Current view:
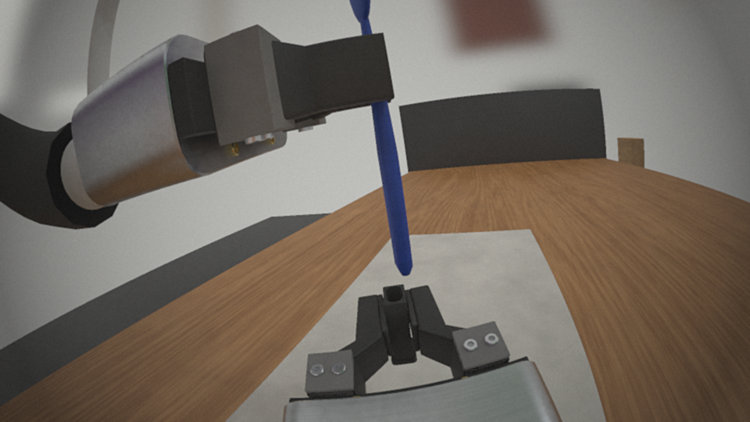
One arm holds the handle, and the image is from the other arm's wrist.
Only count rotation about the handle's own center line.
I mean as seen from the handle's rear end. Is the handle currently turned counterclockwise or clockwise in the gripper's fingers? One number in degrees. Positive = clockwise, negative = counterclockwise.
-13.9

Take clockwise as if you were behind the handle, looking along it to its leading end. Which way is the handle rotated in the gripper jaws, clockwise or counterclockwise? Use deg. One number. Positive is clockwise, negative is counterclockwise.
-13.9

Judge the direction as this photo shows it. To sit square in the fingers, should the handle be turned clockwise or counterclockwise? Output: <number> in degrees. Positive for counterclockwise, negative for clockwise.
-13.9

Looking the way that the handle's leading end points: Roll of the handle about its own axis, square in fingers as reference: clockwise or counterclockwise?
Counterclockwise

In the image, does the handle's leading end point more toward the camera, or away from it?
Away
